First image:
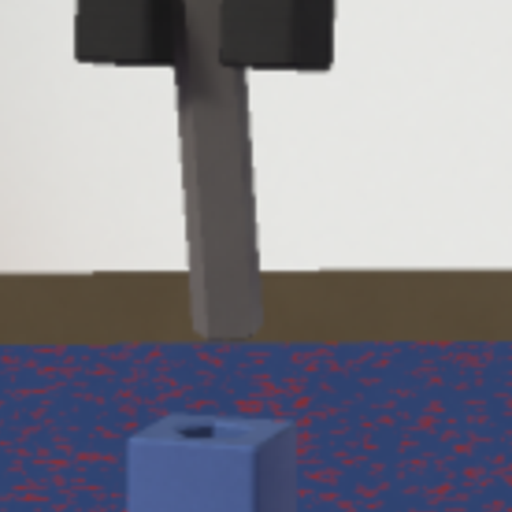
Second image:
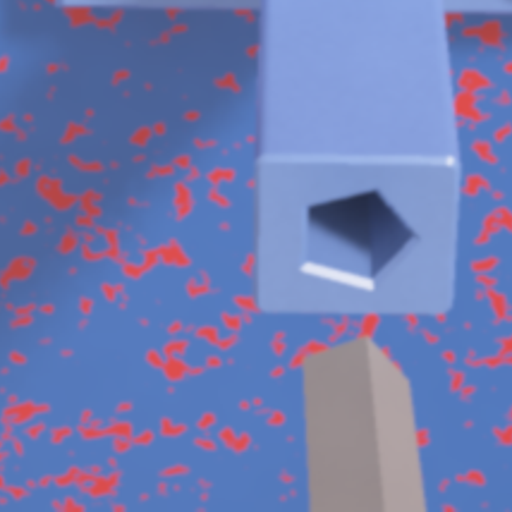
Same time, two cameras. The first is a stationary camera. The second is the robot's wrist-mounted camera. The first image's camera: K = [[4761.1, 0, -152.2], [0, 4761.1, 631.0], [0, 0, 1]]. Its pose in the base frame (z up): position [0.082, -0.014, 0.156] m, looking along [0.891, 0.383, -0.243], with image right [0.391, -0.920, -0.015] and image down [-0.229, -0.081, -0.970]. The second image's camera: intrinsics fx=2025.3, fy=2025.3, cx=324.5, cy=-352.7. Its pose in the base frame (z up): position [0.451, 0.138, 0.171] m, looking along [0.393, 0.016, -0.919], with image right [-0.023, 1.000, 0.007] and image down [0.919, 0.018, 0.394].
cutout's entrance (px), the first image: (212, 429)
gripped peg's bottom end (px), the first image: (229, 331)
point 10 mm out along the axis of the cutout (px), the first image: (213, 335)
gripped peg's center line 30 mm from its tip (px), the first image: (209, 52)
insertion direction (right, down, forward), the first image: [0.02, 0.97, 0.24]
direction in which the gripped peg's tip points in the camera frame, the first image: [0.09, 0.93, 0.34]
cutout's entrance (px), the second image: (355, 239)
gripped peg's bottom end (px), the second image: (350, 381)
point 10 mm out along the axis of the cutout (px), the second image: (358, 338)
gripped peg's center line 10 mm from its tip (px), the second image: (359, 480)
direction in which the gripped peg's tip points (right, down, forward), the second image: [-0.04, -0.27, 0.96]
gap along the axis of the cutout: 10 mm
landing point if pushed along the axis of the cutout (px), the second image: (348, 284)
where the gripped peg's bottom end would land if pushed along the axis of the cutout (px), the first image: (228, 422)

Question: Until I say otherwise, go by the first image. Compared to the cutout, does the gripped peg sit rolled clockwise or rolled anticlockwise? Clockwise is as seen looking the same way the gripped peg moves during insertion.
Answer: anticlockwise

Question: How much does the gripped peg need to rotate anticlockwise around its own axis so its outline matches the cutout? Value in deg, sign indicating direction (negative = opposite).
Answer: -4

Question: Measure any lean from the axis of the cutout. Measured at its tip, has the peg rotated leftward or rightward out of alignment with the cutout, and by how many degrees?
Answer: Rightward, 4°

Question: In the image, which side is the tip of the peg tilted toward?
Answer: Right

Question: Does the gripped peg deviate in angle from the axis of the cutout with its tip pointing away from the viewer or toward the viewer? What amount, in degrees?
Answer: away, 6°

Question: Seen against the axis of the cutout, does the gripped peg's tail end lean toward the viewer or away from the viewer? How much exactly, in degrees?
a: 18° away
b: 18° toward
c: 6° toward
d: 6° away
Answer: c

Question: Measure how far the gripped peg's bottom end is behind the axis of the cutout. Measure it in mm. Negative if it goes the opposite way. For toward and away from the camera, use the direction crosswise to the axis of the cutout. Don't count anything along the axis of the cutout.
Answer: 4

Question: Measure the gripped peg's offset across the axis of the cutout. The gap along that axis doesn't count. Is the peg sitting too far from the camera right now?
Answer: Yes
